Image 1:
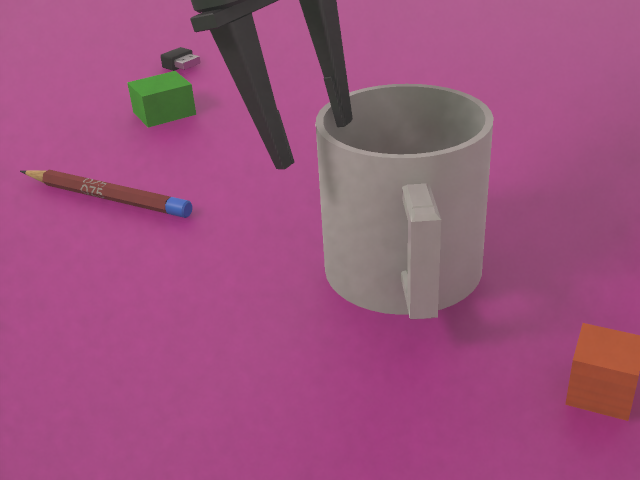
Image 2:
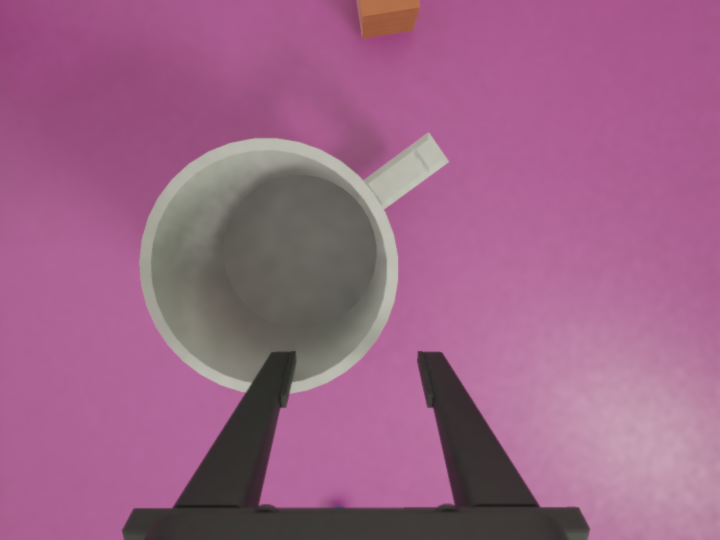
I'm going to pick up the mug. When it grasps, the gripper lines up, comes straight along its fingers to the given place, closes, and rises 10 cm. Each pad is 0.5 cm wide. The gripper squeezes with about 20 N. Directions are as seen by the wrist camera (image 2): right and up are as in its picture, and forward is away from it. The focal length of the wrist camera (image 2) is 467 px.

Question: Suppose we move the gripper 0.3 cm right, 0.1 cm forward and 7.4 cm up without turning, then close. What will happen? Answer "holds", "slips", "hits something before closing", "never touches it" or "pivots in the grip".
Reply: hits something before closing
